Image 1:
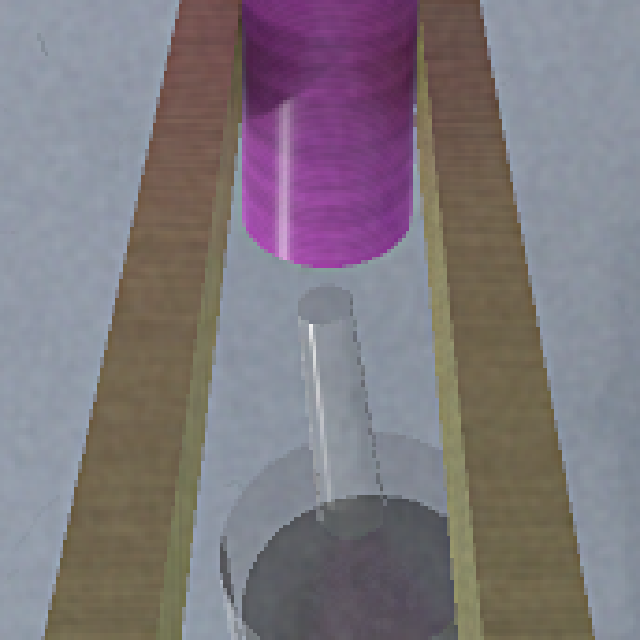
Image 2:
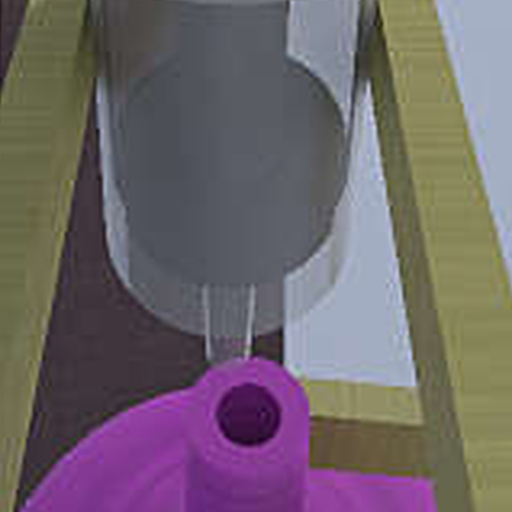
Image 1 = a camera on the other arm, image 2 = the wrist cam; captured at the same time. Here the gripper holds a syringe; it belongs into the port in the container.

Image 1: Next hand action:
Tilt the syringe's back end 7.0° to the left, pivoting on its tip. Shift the syringe 2.4 mm toward the viewer. Then slide it straight in.
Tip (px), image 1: (324, 304)
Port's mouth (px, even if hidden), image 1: (326, 209)
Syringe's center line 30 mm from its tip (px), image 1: (364, 604)
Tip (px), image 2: (227, 349)
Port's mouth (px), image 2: (248, 414)
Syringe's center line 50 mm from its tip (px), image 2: (232, 27)
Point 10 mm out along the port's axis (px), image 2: (251, 352)
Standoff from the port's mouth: 10.4 mm
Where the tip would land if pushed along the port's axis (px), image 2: (225, 413)
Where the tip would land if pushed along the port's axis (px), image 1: (326, 189)
